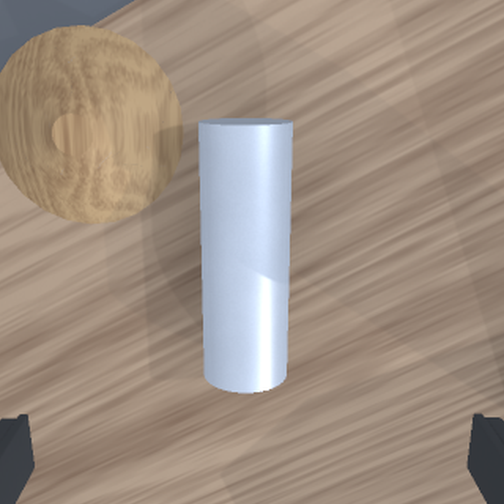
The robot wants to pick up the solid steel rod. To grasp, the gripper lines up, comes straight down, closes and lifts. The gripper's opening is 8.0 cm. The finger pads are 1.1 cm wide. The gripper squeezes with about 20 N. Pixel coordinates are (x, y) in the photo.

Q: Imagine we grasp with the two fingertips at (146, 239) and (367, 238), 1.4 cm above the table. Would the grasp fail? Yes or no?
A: No
